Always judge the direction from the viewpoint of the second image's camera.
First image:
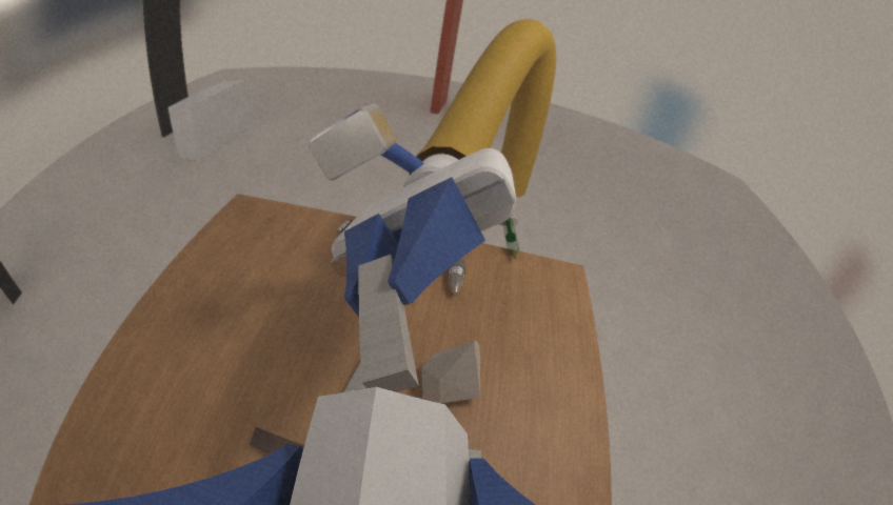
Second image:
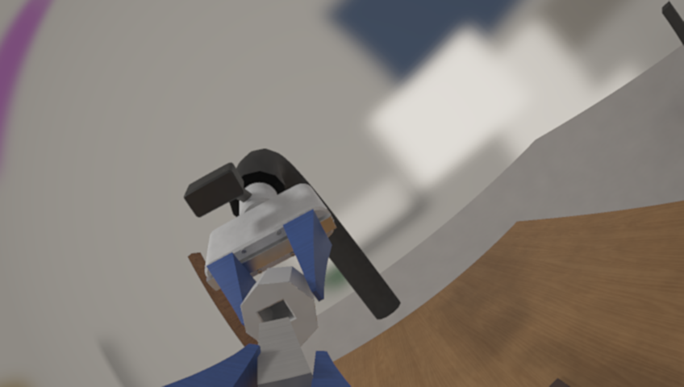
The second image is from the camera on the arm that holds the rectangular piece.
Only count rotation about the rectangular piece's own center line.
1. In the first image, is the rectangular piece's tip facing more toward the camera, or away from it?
toward
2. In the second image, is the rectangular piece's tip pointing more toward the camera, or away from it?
away
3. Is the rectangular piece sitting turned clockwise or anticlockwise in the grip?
anticlockwise
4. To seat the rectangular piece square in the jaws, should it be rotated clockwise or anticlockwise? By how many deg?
15° clockwise
